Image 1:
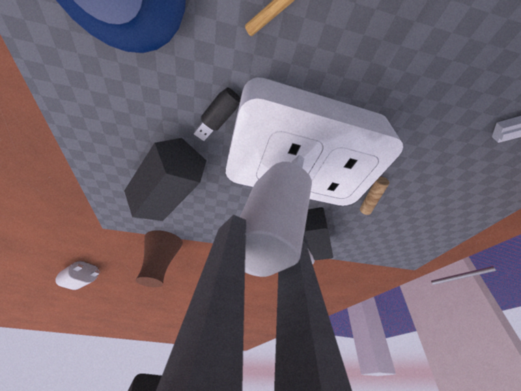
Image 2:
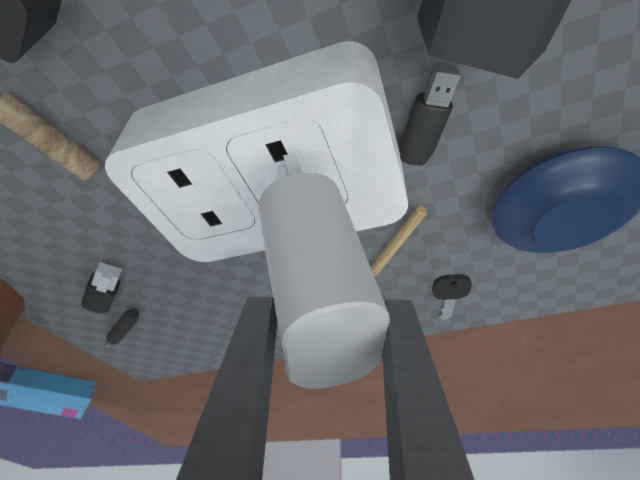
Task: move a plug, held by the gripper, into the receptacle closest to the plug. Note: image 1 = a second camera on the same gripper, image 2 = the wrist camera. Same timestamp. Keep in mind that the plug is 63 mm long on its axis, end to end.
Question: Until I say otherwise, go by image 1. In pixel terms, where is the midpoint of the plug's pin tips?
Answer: [286, 170]

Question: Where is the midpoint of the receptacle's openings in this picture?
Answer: [287, 162]

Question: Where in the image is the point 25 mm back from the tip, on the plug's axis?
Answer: [278, 197]

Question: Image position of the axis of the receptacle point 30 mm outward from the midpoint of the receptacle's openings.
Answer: [290, 198]

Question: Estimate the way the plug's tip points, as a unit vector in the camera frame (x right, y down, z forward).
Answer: [0.26, -0.66, 0.70]

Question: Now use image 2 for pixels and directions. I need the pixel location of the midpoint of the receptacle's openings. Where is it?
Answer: [290, 175]

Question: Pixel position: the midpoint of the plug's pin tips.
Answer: [292, 188]

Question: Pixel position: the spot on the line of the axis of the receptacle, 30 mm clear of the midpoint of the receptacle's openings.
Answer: [283, 240]

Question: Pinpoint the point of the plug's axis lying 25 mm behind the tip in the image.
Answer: [306, 240]

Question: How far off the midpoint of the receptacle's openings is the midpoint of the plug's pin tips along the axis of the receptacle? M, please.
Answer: 0.0071 m

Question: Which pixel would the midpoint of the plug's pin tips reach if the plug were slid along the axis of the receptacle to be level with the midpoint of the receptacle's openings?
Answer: [293, 175]

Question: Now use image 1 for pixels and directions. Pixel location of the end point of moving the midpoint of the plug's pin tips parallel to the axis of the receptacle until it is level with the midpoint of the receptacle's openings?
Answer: [285, 162]

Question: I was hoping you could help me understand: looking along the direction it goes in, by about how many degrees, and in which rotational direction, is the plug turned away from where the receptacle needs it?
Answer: 19° clockwise

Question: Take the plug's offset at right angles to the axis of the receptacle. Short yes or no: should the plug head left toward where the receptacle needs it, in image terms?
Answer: No

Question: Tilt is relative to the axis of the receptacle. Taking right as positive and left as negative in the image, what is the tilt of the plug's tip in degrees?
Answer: 13°

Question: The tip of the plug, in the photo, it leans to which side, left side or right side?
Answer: right

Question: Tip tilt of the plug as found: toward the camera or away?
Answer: As found, the tip is tilted 7° away from the camera.

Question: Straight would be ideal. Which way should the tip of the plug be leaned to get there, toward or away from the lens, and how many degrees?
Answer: Toward the lens, 7°
